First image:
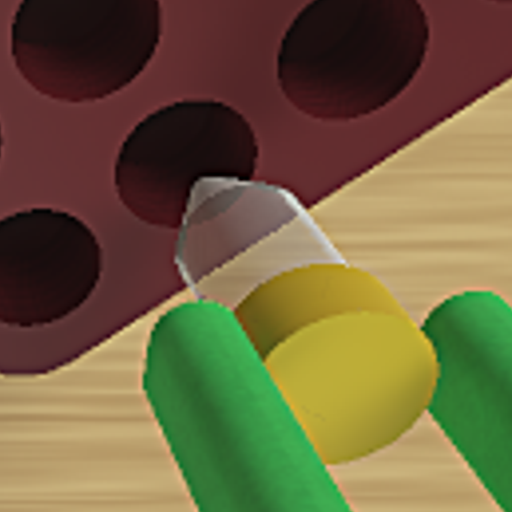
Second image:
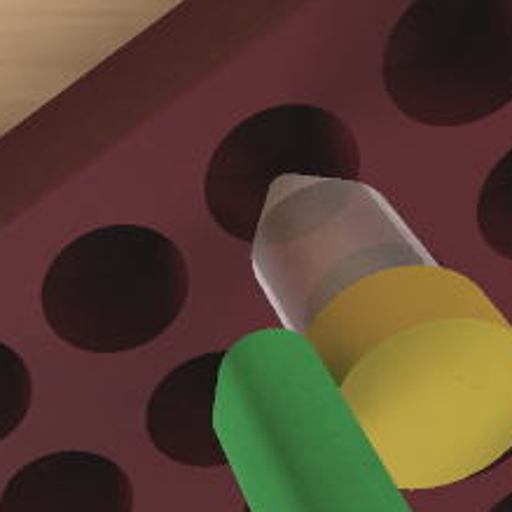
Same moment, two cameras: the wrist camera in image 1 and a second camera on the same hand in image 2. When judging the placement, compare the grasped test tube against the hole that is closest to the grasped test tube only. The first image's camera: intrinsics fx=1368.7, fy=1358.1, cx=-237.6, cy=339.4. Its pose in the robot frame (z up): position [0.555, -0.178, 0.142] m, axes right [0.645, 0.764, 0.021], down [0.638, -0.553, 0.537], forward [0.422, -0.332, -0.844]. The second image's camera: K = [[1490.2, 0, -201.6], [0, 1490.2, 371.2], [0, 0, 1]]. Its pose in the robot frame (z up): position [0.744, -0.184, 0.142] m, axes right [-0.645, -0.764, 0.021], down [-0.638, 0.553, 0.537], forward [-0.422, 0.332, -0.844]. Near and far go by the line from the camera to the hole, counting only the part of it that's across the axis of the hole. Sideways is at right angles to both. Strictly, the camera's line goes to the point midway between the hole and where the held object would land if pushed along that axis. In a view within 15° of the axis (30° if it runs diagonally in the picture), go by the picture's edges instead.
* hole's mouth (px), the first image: (185, 165)
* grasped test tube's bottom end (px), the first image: (207, 190)
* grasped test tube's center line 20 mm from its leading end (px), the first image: (259, 269)
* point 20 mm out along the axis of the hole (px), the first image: (235, 239)
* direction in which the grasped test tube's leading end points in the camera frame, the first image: [-0.02, -0.54, 0.84]
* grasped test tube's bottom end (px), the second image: (285, 189)
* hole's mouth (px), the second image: (281, 176)
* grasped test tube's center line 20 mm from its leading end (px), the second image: (343, 274)
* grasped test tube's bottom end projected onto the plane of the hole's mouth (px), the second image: (272, 169)
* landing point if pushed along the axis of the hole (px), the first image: (194, 171)

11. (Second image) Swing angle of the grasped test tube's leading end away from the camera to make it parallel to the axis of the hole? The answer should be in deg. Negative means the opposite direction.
0

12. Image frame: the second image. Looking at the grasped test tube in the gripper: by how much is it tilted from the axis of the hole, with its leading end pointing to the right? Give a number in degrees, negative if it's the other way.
0

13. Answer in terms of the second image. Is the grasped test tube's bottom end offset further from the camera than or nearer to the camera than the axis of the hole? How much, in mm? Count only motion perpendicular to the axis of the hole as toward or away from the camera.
nearer, 1.5 mm
